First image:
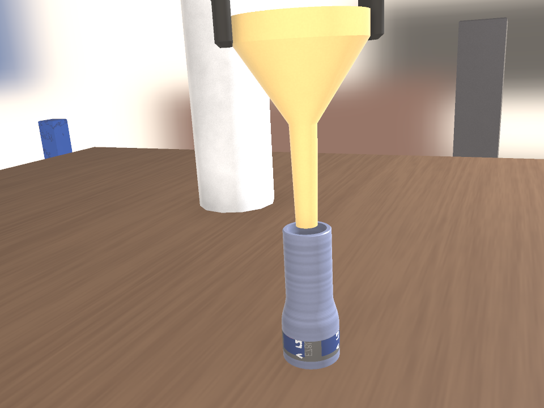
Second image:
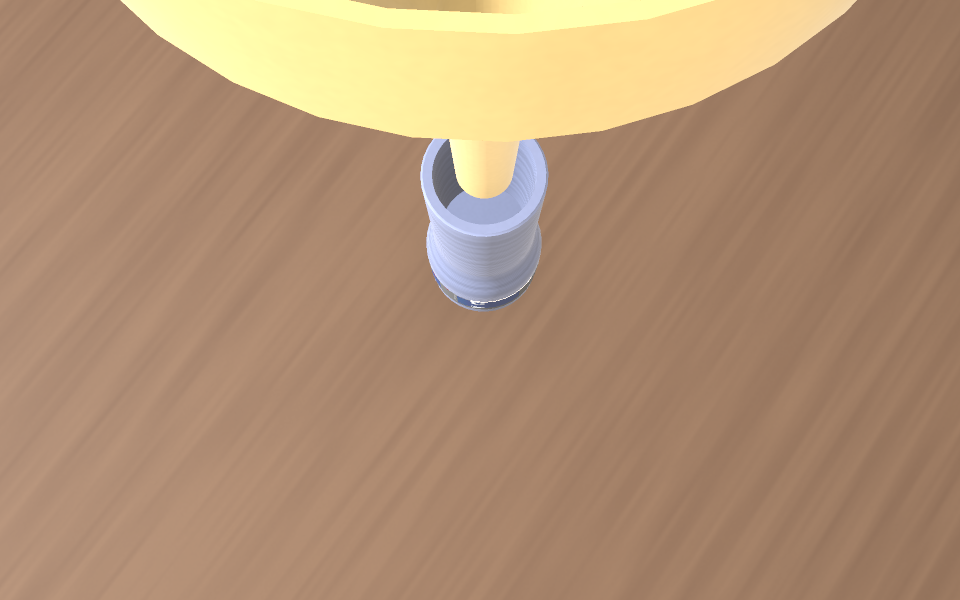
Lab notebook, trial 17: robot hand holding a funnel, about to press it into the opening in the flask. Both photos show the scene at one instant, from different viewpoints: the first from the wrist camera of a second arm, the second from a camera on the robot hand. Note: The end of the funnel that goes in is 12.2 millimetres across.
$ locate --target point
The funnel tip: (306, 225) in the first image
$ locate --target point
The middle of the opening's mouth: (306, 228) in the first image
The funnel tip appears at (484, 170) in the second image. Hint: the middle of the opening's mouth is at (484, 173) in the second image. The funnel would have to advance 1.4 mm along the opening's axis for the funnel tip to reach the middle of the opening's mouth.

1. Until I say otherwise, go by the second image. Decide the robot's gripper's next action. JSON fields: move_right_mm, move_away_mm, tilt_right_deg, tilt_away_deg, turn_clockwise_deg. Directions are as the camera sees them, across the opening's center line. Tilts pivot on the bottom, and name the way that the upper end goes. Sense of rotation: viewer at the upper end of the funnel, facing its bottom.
{"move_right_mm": 0.0, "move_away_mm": 0.0, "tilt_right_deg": 0, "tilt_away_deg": 0, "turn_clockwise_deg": 0}
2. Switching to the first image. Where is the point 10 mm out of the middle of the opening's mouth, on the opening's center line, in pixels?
(306, 206)
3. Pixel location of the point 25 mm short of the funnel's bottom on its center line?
(304, 170)
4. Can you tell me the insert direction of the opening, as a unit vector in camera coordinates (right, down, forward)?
[0.05, 0.96, 0.28]
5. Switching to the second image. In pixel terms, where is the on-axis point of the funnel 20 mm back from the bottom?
(484, 120)
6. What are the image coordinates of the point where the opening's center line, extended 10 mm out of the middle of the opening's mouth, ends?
(484, 151)
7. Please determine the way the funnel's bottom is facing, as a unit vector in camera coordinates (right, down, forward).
[0.00, 0.18, 0.98]
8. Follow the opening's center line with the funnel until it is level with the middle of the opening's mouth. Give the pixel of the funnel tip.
(484, 173)
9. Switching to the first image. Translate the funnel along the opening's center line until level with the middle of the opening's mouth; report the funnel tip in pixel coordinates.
(306, 228)
